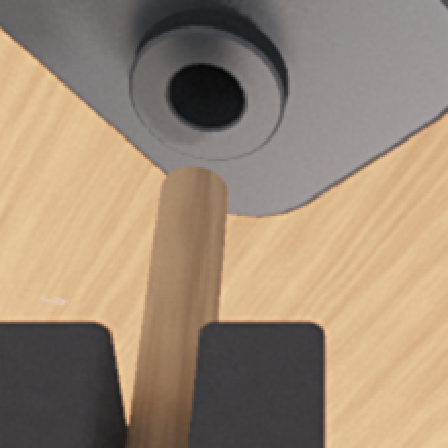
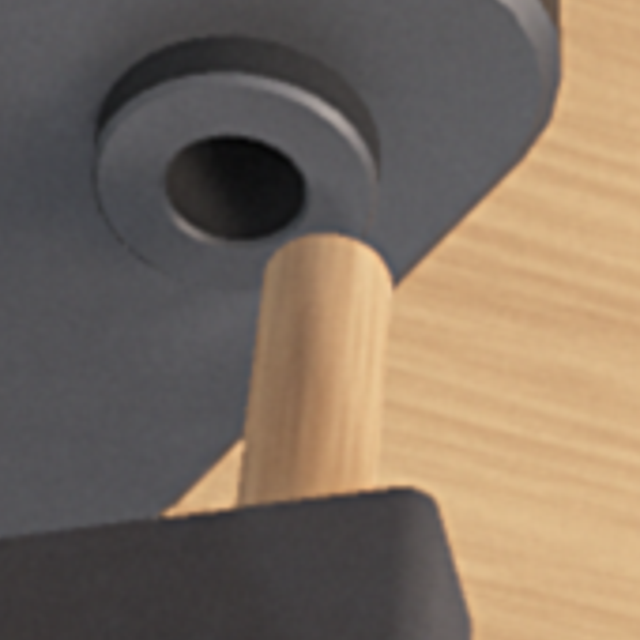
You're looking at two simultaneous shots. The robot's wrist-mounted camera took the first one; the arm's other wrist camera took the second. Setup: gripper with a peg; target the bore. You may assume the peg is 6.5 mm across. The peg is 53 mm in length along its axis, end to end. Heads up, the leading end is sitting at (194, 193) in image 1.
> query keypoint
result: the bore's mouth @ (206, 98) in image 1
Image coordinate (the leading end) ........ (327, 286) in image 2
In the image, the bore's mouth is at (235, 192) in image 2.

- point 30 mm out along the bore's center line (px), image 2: (195, 632)
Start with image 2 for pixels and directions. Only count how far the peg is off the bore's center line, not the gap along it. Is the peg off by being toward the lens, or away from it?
Toward the lens, 1.5 mm.
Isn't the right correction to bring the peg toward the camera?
No
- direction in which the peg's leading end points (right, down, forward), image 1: [0.00, -0.74, 0.68]
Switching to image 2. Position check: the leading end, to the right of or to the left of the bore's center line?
right
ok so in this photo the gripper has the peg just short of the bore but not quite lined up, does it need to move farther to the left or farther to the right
farther to the left
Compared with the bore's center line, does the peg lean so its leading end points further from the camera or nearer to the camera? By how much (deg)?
6° further
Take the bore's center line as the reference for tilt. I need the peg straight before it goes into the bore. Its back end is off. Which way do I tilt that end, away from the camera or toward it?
Away from the camera.
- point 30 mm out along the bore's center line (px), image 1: (146, 310)
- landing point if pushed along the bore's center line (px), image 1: (208, 143)
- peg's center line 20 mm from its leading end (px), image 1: (178, 340)
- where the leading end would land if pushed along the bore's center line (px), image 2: (333, 181)
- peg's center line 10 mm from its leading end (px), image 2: (314, 414)
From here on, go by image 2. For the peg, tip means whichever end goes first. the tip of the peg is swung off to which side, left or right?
right
